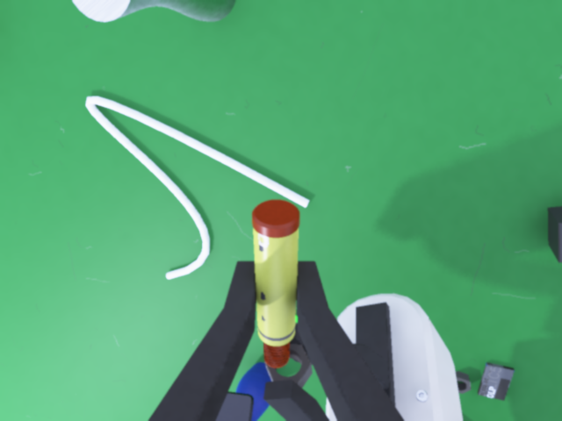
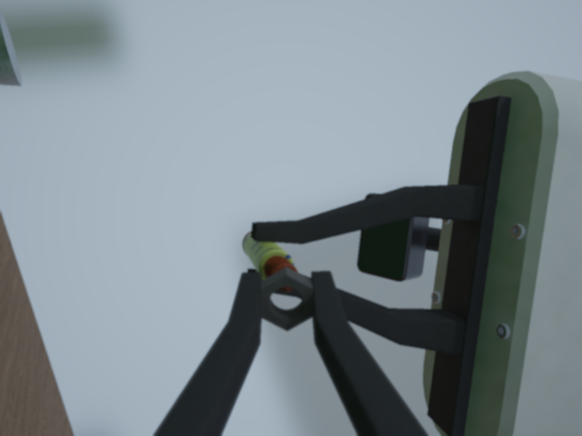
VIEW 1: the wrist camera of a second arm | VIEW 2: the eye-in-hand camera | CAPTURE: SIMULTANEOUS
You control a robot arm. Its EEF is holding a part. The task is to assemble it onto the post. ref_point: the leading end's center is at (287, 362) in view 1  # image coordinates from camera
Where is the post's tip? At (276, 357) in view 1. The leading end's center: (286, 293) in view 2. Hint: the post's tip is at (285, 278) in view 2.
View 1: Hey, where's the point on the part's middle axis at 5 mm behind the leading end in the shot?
(289, 369)
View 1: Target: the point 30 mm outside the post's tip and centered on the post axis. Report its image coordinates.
(276, 408)
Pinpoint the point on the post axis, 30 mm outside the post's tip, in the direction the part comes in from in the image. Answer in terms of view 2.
(316, 314)
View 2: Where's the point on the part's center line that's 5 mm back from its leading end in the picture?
(286, 300)
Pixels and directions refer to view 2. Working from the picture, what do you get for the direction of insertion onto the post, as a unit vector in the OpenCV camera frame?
[-0.21, -0.10, 0.97]
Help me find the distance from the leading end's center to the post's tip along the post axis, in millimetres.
2.7
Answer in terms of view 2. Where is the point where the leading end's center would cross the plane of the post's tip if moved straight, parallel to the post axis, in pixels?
(284, 290)
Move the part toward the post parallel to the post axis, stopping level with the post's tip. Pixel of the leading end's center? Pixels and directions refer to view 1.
(287, 357)
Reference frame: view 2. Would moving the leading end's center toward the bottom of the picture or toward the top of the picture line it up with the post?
up
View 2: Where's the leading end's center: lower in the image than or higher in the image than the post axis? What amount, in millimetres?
3.4 mm lower
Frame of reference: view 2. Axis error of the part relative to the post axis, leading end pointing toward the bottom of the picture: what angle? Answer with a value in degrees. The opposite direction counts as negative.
-5
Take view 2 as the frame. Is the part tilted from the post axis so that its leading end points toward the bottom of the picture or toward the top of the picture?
up
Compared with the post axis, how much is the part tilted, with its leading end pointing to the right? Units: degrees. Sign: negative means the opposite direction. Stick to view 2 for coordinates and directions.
+12
